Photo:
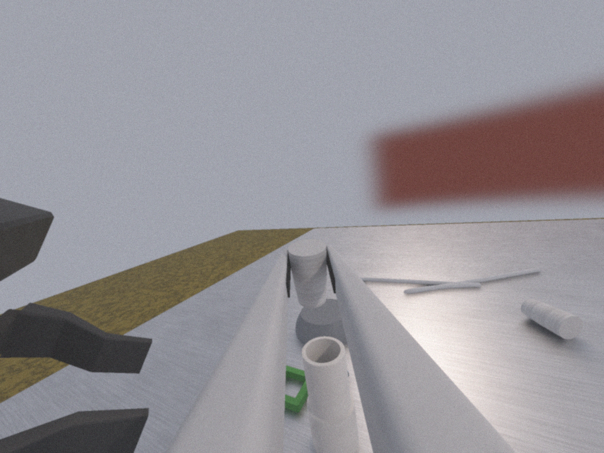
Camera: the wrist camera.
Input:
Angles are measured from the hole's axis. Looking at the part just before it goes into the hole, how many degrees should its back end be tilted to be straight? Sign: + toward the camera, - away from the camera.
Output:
-10°

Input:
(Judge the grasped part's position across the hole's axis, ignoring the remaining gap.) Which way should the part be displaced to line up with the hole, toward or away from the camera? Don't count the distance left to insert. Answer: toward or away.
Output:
toward

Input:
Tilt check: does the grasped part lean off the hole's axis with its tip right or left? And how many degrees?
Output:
Left, 2°

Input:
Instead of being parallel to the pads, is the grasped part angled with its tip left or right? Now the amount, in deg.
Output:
0°

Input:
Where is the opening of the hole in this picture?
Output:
(322, 349)

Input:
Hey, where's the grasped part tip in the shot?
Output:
(312, 298)

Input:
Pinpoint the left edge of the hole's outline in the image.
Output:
(305, 352)

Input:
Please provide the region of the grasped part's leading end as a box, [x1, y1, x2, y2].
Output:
[298, 290, 326, 308]

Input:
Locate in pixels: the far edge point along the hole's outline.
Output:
(321, 338)

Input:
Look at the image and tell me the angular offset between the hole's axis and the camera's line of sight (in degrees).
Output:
52°

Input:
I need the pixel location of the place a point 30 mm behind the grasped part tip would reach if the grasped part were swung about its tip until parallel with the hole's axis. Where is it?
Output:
(306, 256)

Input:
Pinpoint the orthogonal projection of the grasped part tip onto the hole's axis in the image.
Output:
(316, 306)

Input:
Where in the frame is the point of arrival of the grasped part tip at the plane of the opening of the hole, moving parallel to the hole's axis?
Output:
(317, 339)

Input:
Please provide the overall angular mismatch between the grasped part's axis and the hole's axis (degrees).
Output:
11°
